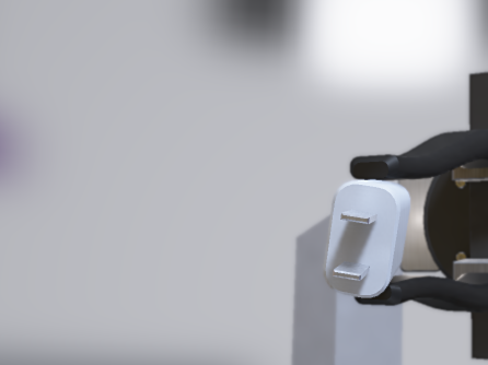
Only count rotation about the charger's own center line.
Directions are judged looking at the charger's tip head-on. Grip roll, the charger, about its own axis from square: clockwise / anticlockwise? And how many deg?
Clockwise, 10 degrees
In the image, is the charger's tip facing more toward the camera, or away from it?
Toward
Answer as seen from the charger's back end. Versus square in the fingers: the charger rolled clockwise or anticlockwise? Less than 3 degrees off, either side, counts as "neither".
Anticlockwise
